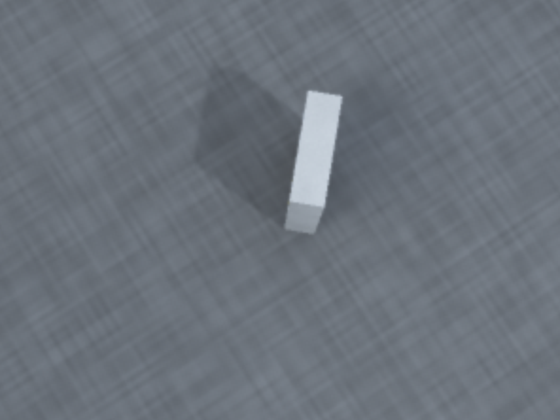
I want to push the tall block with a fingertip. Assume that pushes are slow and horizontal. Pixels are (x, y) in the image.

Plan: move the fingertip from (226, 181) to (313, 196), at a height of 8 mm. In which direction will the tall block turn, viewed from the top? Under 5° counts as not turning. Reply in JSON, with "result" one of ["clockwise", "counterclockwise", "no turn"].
{"result": "counterclockwise"}
